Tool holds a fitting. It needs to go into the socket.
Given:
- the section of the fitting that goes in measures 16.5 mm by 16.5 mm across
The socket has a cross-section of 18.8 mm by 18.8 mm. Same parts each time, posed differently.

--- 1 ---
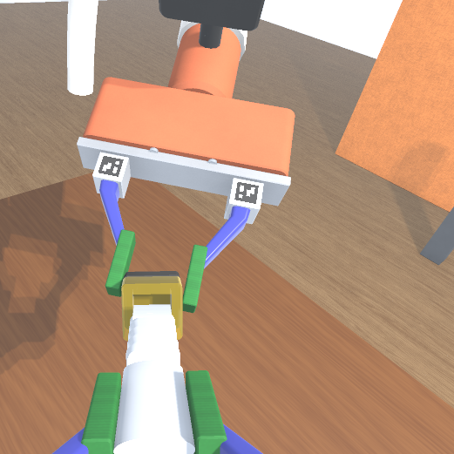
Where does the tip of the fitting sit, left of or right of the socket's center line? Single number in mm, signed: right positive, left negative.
0.0
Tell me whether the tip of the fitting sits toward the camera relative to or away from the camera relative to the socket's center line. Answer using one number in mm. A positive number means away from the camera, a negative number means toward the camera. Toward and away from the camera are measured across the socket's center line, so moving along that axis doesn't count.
0.0
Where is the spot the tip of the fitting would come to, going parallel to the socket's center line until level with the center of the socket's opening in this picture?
(152,312)

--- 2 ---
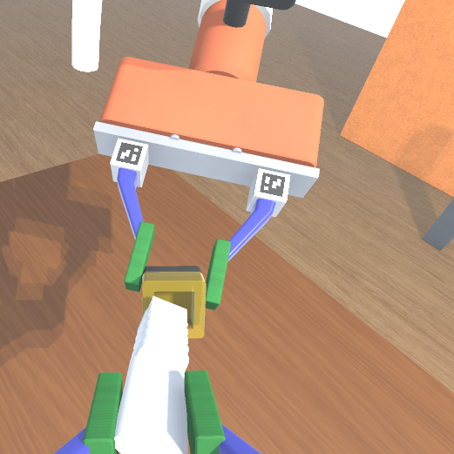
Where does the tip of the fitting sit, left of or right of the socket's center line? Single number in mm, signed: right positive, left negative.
-5.2
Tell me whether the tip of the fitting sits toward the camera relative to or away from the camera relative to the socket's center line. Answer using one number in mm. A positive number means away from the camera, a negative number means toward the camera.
1.5
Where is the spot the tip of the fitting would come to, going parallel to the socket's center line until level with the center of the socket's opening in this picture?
(163,314)

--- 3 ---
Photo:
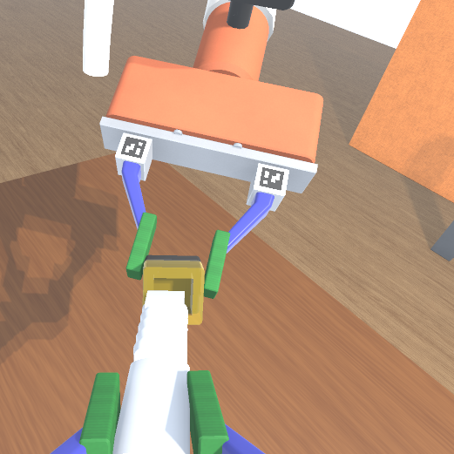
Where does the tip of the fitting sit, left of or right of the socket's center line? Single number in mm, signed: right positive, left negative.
-3.5
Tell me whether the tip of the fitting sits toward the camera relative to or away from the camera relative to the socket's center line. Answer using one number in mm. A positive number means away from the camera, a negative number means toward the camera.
0.0
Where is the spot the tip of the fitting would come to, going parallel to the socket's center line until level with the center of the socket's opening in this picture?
(165,297)

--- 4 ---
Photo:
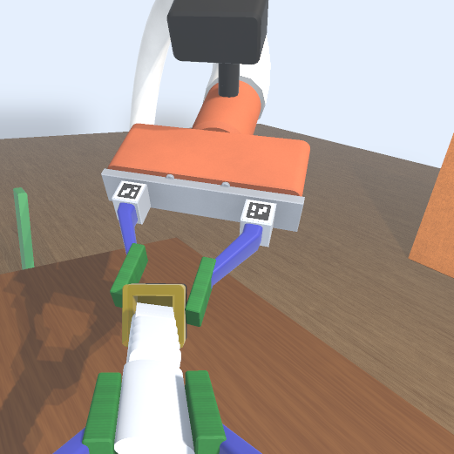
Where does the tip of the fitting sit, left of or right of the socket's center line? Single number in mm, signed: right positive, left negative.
0.5
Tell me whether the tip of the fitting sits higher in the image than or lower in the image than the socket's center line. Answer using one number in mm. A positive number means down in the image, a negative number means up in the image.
1.9
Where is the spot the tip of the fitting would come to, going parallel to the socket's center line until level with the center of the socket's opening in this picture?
(153,320)

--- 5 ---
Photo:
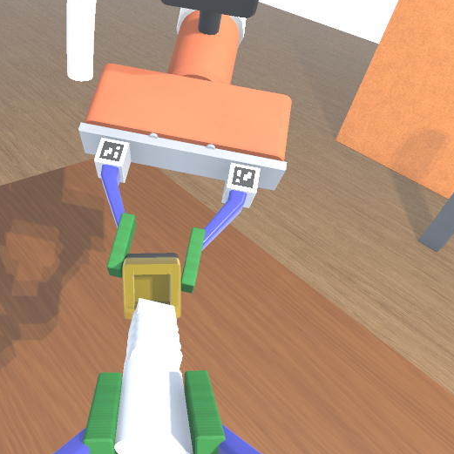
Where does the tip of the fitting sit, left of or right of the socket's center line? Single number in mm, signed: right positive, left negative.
-0.1
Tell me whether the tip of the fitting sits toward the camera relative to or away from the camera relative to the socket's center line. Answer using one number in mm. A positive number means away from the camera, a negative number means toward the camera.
4.6
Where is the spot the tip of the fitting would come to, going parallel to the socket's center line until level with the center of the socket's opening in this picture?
(152,300)

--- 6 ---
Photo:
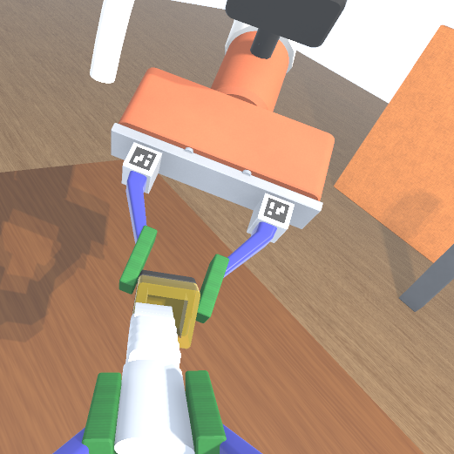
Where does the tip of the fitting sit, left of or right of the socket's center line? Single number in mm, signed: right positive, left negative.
-6.3
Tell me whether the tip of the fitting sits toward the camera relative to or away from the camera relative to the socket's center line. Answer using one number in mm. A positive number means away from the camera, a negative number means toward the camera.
0.7
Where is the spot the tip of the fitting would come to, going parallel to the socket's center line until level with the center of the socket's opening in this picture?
(151,318)

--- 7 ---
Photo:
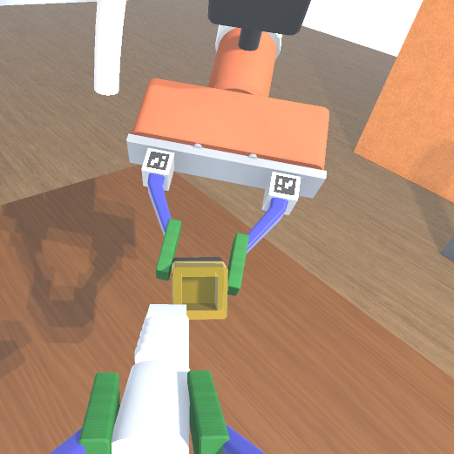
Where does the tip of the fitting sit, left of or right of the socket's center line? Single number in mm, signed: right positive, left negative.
-17.4
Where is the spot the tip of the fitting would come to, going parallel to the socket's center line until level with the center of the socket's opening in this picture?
(167,298)

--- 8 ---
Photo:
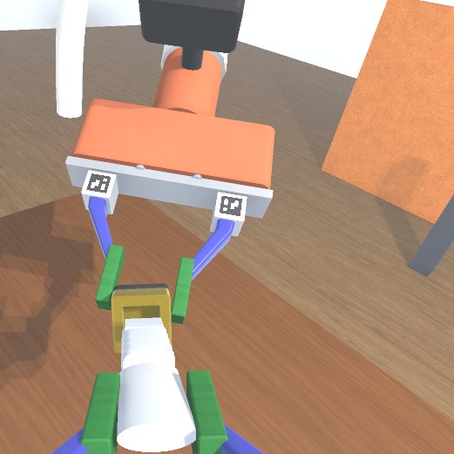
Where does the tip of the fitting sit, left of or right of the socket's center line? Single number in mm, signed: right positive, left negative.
0.6
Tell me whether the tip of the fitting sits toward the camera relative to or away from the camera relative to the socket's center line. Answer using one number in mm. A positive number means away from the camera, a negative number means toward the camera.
0.4
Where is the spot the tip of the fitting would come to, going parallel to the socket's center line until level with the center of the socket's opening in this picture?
(142,325)
